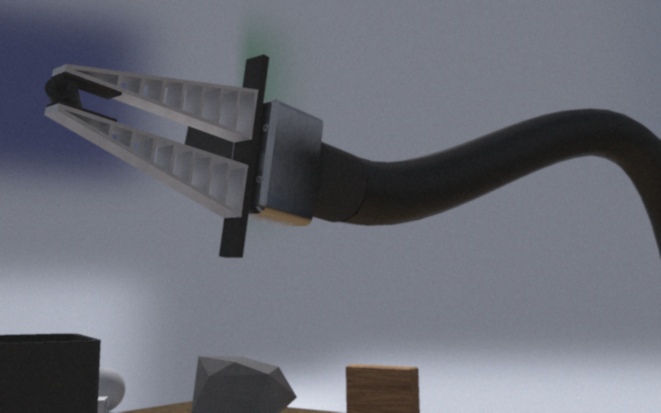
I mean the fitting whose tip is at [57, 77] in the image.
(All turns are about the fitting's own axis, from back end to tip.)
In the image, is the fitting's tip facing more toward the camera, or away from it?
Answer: toward
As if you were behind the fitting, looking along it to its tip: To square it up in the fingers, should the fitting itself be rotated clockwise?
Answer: no
